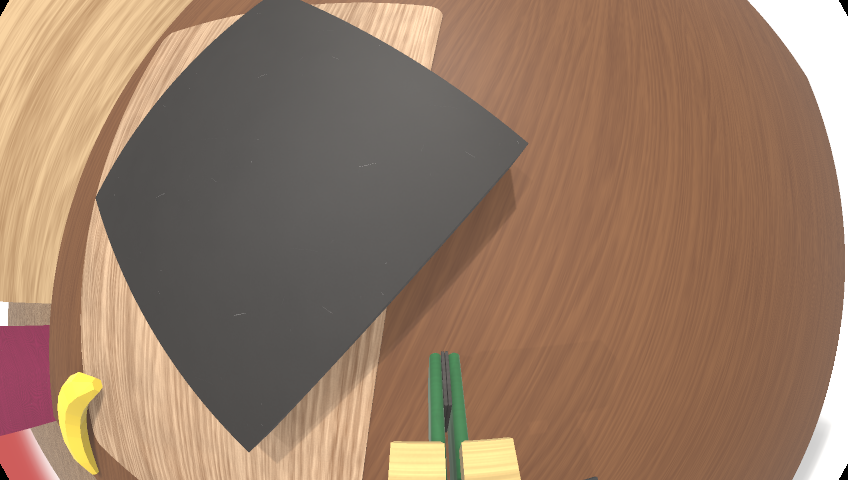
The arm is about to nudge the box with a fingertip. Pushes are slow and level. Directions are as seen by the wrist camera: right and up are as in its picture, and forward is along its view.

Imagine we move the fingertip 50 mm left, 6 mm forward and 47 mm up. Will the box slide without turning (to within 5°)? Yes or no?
Yes
